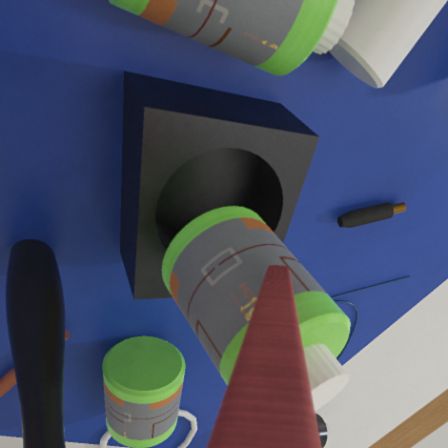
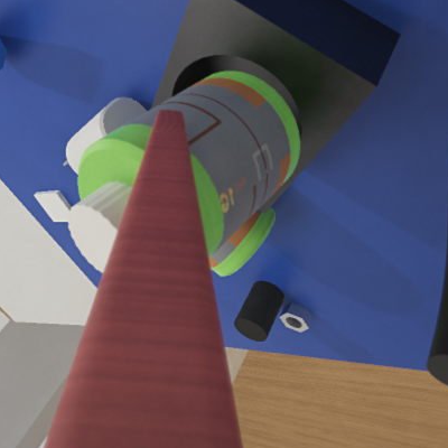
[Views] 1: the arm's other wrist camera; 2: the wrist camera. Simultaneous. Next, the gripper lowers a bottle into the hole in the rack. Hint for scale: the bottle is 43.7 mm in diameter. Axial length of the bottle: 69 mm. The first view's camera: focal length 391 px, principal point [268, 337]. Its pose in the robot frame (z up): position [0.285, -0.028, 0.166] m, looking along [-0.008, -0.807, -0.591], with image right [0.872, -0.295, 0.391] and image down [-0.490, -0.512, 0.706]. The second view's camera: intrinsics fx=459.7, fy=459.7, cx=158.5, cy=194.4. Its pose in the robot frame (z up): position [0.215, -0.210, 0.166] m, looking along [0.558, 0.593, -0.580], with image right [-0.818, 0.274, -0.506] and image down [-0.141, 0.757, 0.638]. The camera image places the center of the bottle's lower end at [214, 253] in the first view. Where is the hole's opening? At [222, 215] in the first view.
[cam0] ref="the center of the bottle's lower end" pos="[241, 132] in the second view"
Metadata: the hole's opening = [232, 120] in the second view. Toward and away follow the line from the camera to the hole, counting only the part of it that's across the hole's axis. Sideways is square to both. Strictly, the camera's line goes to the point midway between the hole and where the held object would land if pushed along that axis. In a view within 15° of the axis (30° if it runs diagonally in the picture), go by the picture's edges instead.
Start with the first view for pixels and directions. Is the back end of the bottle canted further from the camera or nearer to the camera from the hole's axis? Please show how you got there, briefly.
Leading end at [214, 253]
50 mm back along its center line: [286, 351]
If it were straight, that would be at [265, 349]
The difference has a component of 15.3 px further from the camera
At about 1.79 px/mm, that's 15.3 / 1.79 = 8.5 mm
Its back end leans asin(8.5 / 50) = 10° that way, so its leading end points nearer to the camera
Answer: further

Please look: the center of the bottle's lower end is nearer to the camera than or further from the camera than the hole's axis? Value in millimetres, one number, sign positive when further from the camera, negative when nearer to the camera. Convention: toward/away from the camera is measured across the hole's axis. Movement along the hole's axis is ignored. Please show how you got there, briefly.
The first view: leading end at [214, 253], hole at [222, 215]
The second view: leading end at [241, 132], hole at [232, 120]
Let g be the gap along the axis, d the offset away from the first view's camera, and s the offset to the right in the first view
s ≈ -10.1 mm
In the first view it looks 9.9 mm out along the axis: 0.58 g + 0.81 d + 0.04 s = 9.9
In the second view it looks 1.4 mm out along the axis: 0.67 g - 0.55 d + 0.5 s = 1.4
Solving: g = 12.6 mm, d = 3.7 mm
Answer: +3.7

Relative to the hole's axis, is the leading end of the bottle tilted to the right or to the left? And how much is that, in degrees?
left, 6°

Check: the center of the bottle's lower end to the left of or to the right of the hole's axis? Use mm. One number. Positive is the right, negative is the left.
-10.1
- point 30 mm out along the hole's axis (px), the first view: [250, 261]
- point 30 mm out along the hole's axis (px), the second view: [195, 169]
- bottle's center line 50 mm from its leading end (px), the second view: [146, 205]
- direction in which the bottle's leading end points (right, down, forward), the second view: [0.63, -0.48, 0.61]
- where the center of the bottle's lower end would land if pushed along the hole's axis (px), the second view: [256, 112]
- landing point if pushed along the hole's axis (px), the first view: [204, 235]
